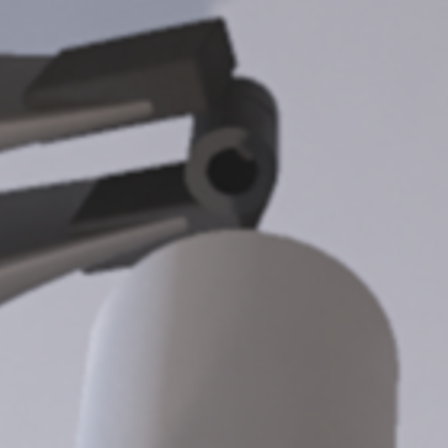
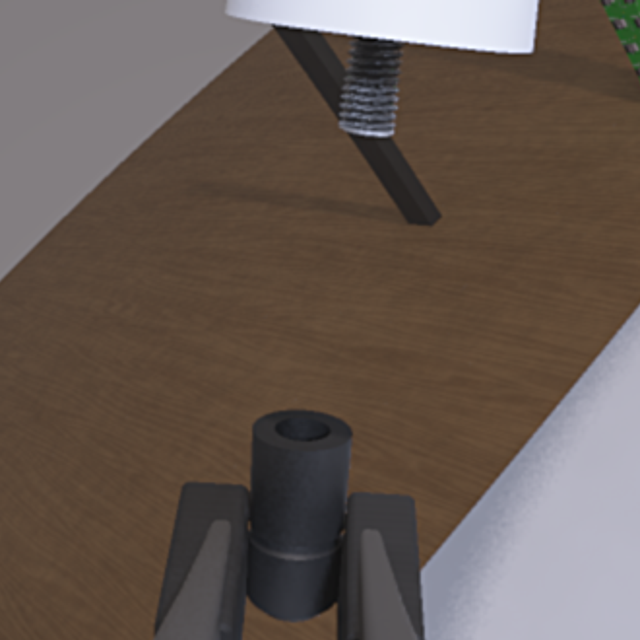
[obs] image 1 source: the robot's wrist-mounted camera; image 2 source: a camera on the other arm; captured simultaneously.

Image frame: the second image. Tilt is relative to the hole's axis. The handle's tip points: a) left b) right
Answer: a
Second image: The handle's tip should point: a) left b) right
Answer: b
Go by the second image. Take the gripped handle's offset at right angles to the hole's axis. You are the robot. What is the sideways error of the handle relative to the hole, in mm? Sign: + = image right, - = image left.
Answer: +4 mm
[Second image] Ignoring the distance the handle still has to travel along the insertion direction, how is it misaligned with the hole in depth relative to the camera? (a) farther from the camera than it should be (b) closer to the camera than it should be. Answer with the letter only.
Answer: a
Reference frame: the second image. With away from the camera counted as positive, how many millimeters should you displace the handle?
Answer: -2 mm
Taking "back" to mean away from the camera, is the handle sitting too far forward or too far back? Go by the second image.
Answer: too far back
